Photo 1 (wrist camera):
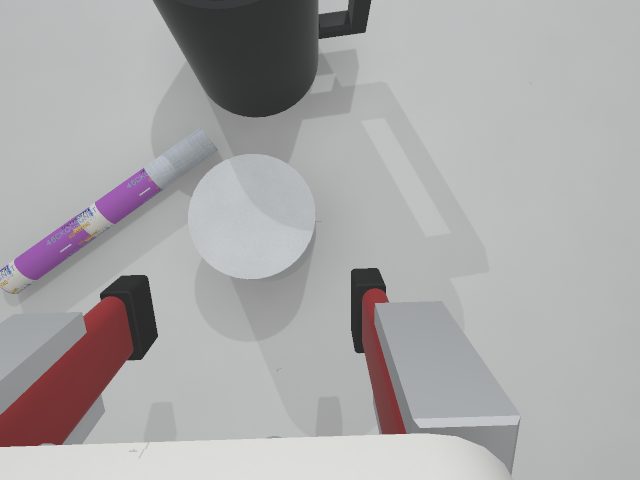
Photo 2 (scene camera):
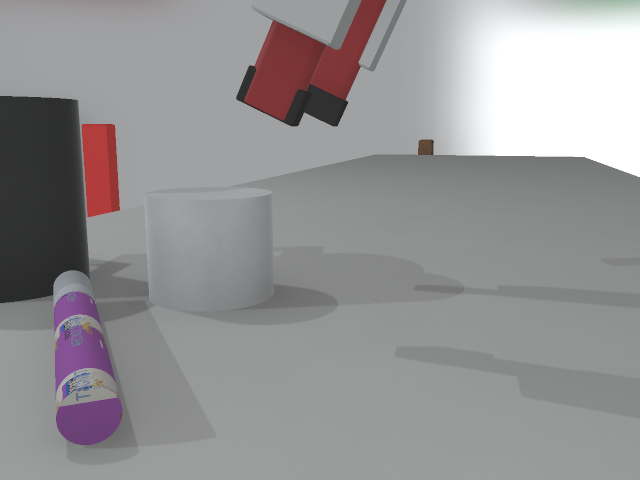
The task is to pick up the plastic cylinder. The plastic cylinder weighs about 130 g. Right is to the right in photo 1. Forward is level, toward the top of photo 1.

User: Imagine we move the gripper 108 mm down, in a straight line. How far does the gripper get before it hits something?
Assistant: About 82 mm

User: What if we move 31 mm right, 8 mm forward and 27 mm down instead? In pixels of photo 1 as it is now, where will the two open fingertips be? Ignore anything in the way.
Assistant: [252, 285] and [416, 280]

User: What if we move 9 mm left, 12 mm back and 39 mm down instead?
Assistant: [169, 330] and [325, 325]

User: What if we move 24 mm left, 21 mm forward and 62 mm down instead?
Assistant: [159, 261] and [295, 257]

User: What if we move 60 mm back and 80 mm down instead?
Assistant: [208, 410] and [340, 406]

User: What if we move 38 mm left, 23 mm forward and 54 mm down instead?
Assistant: [126, 257] and [267, 253]

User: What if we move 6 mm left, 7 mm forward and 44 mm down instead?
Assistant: [180, 288] and [330, 284]
